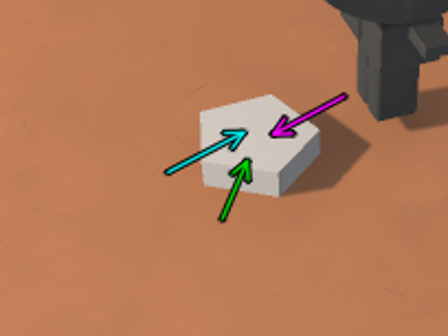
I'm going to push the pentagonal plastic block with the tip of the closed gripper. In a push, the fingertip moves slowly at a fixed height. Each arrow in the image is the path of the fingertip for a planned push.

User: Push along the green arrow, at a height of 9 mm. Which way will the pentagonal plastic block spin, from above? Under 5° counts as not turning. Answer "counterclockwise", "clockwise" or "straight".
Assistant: straight
